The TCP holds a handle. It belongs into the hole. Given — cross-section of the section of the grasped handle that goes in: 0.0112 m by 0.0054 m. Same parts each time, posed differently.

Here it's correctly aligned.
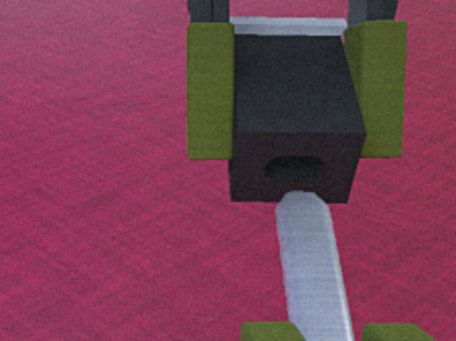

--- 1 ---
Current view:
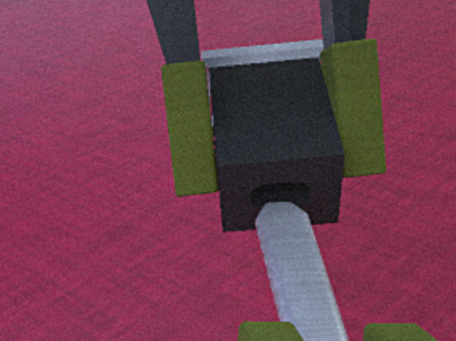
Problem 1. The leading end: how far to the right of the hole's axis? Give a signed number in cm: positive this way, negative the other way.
-0.1

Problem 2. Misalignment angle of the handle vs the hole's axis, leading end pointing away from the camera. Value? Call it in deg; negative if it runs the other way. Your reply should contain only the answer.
2

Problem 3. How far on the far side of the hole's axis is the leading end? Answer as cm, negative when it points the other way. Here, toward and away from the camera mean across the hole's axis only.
-0.2

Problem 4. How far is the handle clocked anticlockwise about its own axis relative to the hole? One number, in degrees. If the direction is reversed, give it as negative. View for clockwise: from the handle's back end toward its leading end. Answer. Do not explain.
-7
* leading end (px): (278, 208)
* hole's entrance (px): (280, 195)

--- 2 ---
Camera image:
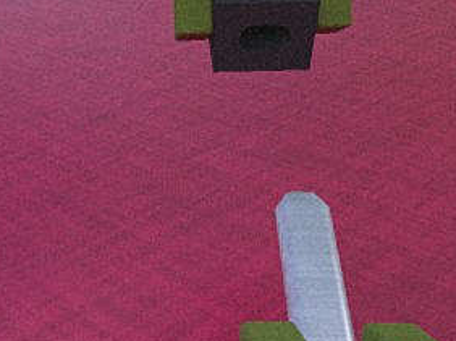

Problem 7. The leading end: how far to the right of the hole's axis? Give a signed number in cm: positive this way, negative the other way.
0.0

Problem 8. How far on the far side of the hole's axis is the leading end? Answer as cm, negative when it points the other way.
0.0

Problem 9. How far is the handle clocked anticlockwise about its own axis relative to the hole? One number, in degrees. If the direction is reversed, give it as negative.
-1
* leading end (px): (299, 197)
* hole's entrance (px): (264, 38)

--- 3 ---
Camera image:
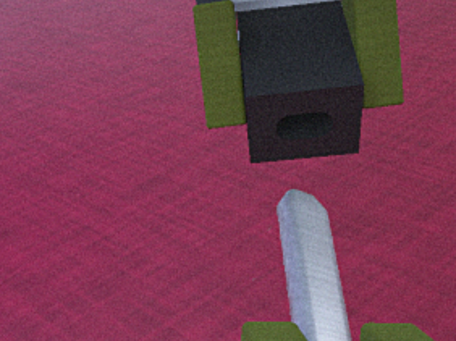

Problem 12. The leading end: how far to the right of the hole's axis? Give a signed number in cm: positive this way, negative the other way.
-0.4

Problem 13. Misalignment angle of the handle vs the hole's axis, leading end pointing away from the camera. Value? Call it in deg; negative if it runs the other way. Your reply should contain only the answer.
0

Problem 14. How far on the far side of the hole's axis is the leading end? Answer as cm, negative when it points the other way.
-0.4

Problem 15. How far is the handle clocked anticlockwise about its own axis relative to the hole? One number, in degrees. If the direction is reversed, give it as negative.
-32
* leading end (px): (300, 197)
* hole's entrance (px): (304, 126)

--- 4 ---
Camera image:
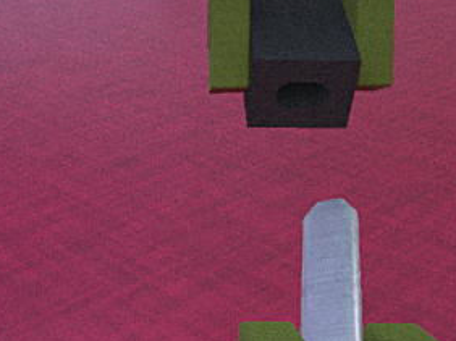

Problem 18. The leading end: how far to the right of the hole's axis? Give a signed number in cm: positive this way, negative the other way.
0.1

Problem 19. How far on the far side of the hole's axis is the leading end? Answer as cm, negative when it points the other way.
-0.3

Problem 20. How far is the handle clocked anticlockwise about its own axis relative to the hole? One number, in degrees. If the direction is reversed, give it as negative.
24
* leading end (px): (330, 205)
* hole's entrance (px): (302, 95)

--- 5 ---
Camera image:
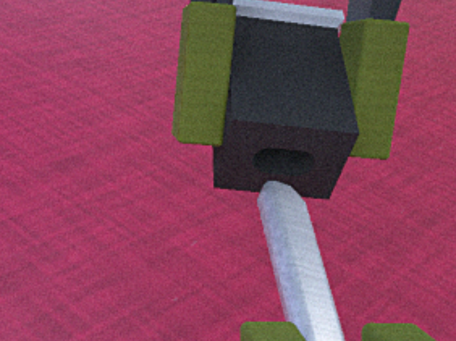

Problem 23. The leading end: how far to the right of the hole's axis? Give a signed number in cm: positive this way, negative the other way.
-0.2

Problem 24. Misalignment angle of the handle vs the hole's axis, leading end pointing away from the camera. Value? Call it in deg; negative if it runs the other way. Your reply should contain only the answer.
-2

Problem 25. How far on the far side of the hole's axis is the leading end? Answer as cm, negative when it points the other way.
-0.2

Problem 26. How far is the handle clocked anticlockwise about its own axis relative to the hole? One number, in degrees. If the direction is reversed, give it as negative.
-23
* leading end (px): (277, 188)
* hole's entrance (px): (283, 162)

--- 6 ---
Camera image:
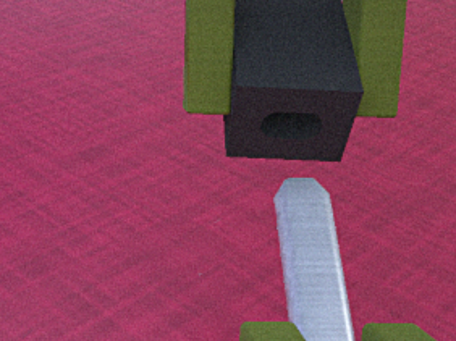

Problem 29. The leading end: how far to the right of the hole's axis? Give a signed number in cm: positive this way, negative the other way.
0.0

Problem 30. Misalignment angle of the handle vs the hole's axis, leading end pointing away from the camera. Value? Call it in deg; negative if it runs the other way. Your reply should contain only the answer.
-3

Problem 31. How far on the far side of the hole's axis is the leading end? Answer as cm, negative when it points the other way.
0.0

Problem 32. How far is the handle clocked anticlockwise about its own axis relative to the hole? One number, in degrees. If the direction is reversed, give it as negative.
2
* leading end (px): (299, 182)
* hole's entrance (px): (291, 126)
